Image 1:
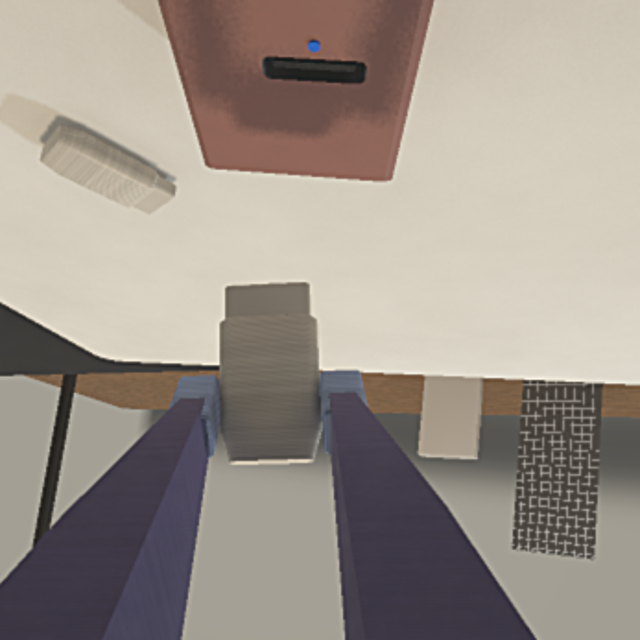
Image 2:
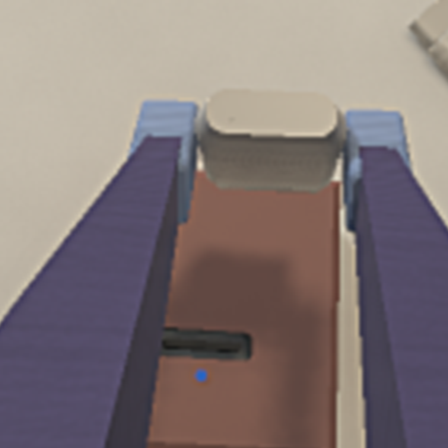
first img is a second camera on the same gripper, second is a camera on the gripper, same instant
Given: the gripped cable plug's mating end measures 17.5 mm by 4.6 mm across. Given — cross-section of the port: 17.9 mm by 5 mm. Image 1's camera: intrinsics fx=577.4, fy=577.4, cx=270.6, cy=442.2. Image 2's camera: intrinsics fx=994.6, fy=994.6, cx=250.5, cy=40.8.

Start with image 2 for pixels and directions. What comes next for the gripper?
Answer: Swing the gripped cable plug's rear end 9° to the right, pivoting on its leading end. Move the gripped cable plug 7.3 mm to the left and 23.8 mm toward the bottom of the picture. Then push it straight in.
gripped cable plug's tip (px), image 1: (267, 287)
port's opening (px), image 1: (314, 70)
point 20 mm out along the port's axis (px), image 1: (300, 177)
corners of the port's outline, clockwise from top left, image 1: (261, 55), (368, 61), (365, 84), (263, 78)
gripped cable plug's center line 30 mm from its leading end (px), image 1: (270, 430)
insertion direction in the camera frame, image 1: [0.13, -0.98, 0.14]
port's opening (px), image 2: (203, 344)
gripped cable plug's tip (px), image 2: (268, 177)
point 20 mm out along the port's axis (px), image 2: (215, 335)
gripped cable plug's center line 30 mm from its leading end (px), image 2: (271, 126)
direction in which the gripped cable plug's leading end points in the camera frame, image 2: [0.01, 0.35, 0.94]
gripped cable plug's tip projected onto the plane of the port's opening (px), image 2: (243, 212)
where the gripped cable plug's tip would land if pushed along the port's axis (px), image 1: (284, 157)
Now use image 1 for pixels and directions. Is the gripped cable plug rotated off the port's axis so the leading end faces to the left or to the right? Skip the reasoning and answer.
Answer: left
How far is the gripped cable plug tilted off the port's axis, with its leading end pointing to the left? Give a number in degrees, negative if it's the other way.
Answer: 8
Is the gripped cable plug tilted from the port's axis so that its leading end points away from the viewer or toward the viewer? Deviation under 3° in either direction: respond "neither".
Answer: neither
